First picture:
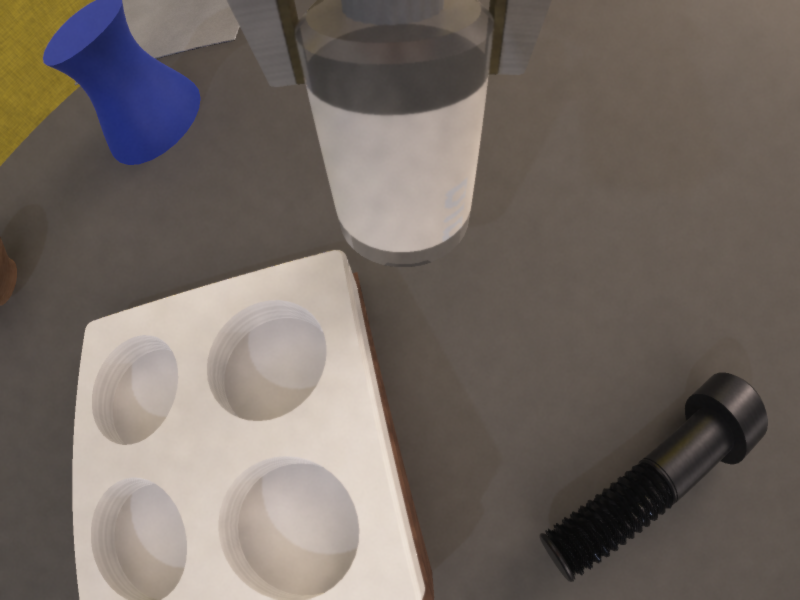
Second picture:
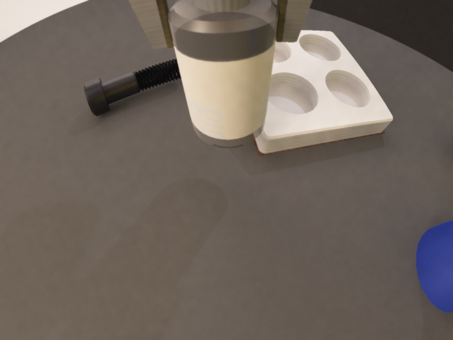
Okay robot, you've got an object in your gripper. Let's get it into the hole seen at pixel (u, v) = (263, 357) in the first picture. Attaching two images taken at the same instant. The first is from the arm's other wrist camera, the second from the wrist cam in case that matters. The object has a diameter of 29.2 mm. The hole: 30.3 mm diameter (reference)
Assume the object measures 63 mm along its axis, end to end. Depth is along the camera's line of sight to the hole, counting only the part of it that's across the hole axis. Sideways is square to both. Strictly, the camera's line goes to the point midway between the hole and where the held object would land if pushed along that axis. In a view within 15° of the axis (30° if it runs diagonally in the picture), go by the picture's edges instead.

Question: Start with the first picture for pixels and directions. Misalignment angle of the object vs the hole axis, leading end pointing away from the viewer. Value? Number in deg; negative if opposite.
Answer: 4
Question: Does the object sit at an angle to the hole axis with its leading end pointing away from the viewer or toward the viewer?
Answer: Away
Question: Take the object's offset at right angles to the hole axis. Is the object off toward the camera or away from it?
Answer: away
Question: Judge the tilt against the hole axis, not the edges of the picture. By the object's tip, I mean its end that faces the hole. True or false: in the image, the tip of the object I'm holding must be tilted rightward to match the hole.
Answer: True
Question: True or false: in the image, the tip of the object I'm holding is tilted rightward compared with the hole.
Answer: False
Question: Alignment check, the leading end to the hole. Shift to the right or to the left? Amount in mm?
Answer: 42 mm left
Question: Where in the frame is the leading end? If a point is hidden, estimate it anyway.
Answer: [404, 217]
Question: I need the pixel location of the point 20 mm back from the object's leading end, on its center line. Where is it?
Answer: [401, 153]
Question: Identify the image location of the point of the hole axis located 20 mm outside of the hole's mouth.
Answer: [224, 315]
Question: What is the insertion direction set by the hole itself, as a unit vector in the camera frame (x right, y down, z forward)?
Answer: [0.11, 0.50, 0.86]
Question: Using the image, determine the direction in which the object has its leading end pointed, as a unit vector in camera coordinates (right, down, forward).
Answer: [0.04, 0.46, 0.89]
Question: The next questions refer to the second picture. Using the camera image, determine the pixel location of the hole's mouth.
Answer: [291, 91]
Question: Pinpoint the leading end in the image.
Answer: [228, 120]
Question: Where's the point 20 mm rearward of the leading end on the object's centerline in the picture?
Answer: [227, 84]
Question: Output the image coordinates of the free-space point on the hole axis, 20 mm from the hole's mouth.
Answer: [301, 63]
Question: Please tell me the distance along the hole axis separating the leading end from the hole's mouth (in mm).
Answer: 11
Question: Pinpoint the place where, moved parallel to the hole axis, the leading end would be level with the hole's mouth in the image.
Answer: [227, 135]
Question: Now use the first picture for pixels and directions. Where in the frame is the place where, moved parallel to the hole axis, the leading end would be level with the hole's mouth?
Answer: [408, 246]
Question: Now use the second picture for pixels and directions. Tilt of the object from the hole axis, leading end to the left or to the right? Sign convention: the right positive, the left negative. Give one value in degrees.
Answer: 5
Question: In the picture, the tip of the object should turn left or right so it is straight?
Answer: left
